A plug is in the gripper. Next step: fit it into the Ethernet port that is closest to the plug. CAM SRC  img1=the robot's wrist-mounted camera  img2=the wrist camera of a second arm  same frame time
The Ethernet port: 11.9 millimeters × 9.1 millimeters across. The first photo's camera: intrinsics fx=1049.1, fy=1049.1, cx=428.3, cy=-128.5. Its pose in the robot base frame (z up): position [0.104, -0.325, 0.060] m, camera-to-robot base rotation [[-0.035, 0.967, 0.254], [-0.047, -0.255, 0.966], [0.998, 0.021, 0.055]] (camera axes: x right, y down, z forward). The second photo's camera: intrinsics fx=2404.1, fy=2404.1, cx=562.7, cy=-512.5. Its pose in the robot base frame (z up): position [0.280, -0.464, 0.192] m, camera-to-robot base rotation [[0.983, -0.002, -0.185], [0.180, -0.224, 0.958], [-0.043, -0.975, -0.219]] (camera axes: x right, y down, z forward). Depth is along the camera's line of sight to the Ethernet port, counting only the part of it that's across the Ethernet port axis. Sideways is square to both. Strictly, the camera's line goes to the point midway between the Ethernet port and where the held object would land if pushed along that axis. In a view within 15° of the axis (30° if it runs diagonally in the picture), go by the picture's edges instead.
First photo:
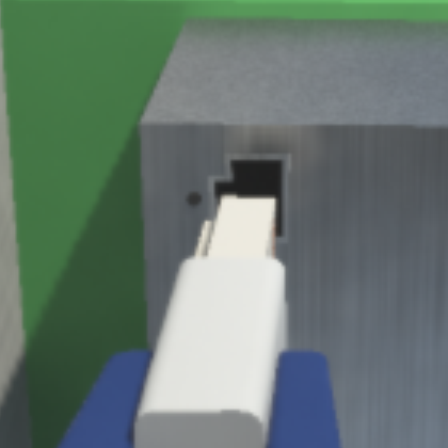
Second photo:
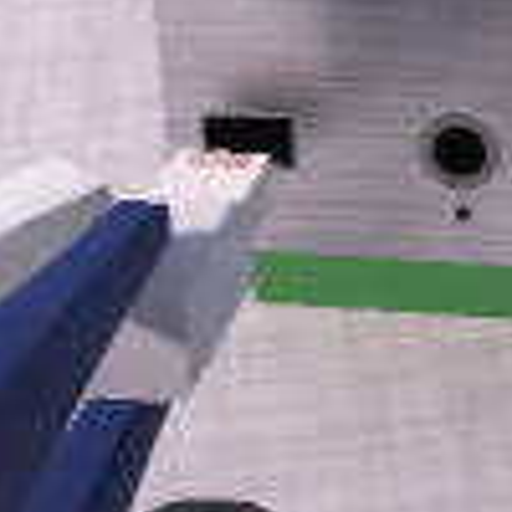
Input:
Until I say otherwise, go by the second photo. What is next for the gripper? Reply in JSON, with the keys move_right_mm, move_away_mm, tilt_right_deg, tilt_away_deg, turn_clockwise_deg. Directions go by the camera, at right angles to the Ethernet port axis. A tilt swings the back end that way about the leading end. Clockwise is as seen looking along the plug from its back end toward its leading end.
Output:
{"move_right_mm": 0.0, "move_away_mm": 0.0, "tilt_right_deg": 0, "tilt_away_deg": 0, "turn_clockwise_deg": 0}
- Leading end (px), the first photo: (249,236)
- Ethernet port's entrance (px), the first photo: (257,198)
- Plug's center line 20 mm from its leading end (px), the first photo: (227,346)
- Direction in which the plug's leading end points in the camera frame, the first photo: [-0.04, -0.26, 0.96]
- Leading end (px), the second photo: (226,175)
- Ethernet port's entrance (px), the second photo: (248,141)
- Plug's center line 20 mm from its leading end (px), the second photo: (173,262)
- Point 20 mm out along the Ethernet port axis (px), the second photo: (197,222)
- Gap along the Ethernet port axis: 9 mm
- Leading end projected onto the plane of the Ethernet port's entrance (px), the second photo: (248,141)
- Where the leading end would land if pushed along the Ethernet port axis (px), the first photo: (257,198)
